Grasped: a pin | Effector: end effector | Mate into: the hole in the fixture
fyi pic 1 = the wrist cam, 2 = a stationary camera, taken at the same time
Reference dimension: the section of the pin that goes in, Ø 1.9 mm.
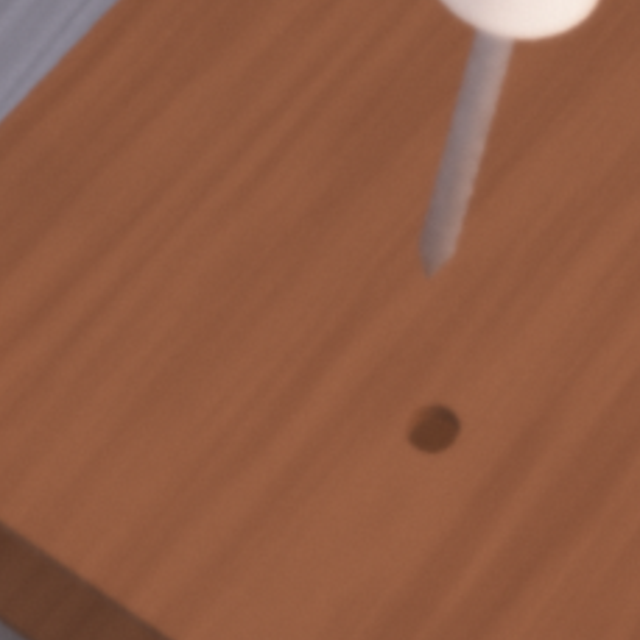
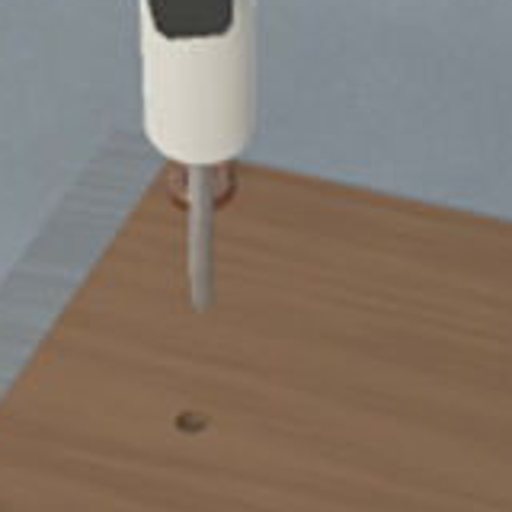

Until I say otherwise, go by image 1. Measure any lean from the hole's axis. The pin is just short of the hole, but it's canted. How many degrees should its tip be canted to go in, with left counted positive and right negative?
-12.3°

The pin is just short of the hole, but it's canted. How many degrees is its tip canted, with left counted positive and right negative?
+12.3°

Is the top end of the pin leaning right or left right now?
Right

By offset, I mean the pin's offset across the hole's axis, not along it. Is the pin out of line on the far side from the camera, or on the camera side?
On the far side from the camera, 2.4 mm.

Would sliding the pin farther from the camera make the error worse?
Yes

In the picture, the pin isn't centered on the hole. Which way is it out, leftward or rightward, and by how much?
Rightward, 0.7 mm

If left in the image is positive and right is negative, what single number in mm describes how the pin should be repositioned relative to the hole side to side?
+0.7 mm

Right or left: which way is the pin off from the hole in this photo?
It's off to the right.

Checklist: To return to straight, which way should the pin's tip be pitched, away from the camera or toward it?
The tip should be pitched 2.8° away from the camera.
